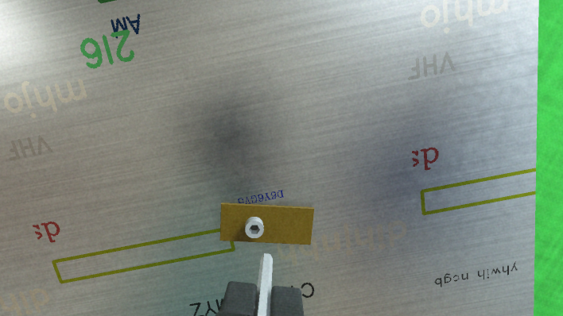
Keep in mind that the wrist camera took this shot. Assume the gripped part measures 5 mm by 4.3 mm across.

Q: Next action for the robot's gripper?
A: Swing the gripped part's back end 6° to the right, pivoting on its tip. Move the gripped part 5 mm to the left and 1 mm toward the viewer. Then push it straight in.
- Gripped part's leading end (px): (266, 258)
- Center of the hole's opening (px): (254, 229)
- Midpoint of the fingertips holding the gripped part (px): (263, 296)
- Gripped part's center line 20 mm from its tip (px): (264, 284)
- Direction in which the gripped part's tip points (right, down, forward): [0.08, -0.26, 0.96]
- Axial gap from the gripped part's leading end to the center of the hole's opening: 34 mm
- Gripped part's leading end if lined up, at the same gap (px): (255, 257)
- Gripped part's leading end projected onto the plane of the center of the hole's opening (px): (263, 229)
